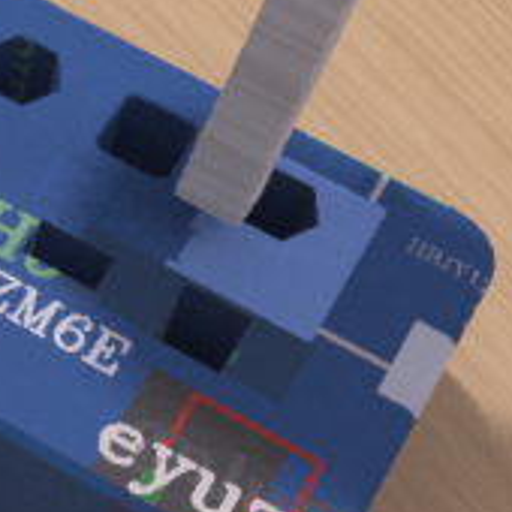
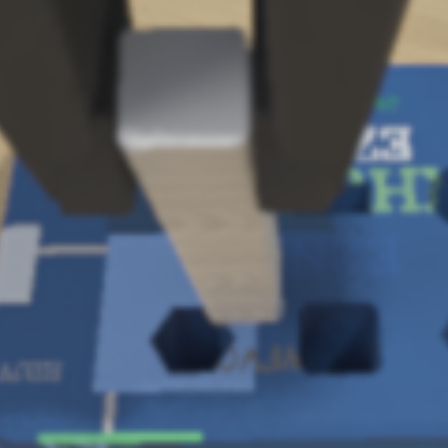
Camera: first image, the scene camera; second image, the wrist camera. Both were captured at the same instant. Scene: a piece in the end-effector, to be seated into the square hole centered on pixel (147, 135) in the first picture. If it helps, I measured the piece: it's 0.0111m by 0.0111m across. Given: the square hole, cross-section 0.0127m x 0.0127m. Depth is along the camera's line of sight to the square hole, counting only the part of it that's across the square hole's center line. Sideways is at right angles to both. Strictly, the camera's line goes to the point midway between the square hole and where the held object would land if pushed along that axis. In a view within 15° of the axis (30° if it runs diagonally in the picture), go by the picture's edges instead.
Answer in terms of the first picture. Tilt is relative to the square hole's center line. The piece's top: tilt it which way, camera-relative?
Toward the camera.

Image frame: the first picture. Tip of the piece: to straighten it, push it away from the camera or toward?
Away

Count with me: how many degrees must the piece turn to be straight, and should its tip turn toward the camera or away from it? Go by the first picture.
20 degrees, away from the camera.

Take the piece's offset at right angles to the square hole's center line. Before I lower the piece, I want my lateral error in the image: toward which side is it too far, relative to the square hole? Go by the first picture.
The right.

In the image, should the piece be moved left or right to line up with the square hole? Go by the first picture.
Left

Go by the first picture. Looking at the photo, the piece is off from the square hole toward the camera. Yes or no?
Yes

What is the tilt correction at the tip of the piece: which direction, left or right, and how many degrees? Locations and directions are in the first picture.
Right, 4°

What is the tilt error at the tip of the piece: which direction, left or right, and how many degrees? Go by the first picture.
Left, 4°

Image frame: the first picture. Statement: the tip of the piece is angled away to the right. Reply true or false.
false
